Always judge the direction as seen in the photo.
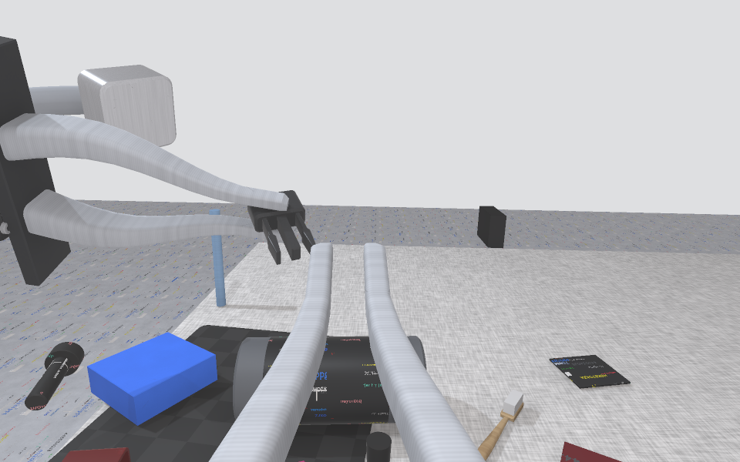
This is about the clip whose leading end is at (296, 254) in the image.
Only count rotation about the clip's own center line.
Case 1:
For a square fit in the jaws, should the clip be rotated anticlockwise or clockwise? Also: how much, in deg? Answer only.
5 deg clockwise
